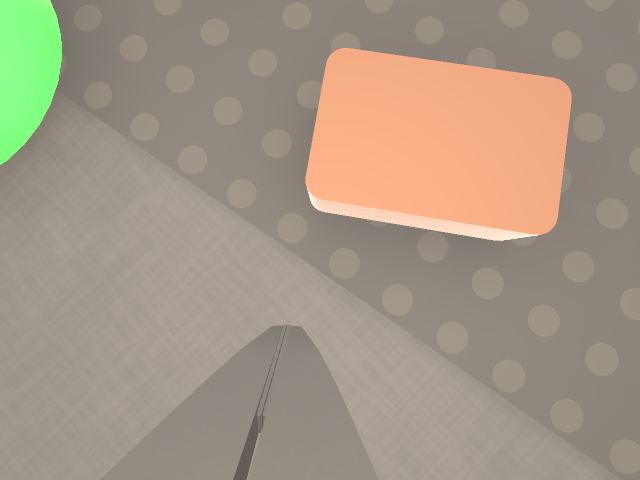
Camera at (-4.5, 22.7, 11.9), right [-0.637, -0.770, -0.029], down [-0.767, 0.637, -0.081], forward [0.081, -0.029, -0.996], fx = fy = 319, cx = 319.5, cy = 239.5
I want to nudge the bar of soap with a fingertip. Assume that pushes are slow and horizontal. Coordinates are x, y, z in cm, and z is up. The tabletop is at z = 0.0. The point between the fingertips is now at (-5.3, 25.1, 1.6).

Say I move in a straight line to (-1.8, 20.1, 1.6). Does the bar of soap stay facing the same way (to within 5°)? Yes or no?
No

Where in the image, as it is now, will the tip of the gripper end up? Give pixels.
(335, 151)

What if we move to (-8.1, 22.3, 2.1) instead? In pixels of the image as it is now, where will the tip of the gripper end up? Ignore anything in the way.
(416, 348)

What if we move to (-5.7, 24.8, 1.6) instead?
(303, 336)

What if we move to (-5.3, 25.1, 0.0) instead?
(292, 322)

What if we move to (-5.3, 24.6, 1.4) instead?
(298, 320)

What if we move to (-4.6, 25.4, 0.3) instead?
(273, 313)

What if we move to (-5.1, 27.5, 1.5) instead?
(226, 375)
